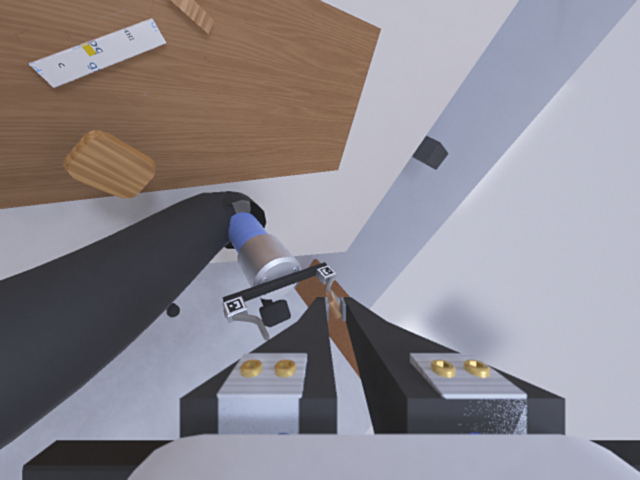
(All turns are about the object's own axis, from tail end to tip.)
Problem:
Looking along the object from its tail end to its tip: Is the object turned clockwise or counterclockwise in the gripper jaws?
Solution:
counterclockwise
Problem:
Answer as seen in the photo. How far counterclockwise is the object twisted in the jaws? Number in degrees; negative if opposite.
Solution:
30
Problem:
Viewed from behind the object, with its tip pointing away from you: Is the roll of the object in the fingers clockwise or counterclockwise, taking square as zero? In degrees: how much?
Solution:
30° counterclockwise
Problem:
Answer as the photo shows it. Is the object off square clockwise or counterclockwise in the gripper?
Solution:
counterclockwise
